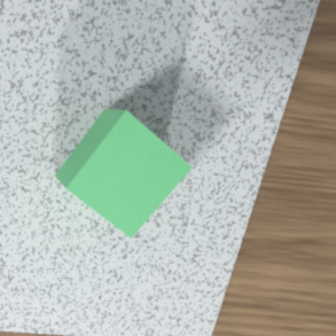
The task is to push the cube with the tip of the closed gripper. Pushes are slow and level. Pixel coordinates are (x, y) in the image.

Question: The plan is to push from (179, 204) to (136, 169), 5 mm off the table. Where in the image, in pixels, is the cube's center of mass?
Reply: (117, 171)

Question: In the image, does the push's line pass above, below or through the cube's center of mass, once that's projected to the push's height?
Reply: Above it

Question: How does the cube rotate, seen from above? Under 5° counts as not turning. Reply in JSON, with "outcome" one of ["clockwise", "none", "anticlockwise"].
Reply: {"outcome": "anticlockwise"}
